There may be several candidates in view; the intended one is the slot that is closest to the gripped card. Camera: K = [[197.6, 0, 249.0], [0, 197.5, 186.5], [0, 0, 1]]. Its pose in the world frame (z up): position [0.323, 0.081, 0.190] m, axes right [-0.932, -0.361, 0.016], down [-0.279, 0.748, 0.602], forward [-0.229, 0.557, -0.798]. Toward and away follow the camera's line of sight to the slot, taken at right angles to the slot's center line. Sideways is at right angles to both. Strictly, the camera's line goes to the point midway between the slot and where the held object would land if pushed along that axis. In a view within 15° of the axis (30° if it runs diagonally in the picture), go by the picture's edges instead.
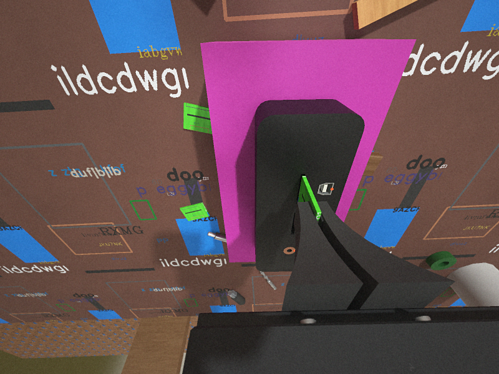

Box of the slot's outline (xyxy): [295, 173, 305, 203]
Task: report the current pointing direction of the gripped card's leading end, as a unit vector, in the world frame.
[0.00, 0.00, -1.00]
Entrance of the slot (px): (300, 189)
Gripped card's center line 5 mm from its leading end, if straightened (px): (302, 196)
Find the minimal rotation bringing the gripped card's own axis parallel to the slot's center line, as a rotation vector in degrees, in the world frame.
[0, 0, 0]
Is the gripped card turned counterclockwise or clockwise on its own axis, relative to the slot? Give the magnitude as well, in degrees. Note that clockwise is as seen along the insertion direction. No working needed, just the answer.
0.0°
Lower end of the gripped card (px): (301, 191)
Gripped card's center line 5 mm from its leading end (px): (302, 196)
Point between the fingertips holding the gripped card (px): (309, 211)
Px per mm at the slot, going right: 1.6
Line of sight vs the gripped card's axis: 40.8°
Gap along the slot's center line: 1.9 mm
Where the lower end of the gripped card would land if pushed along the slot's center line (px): (300, 189)
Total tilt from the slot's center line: 0.1°
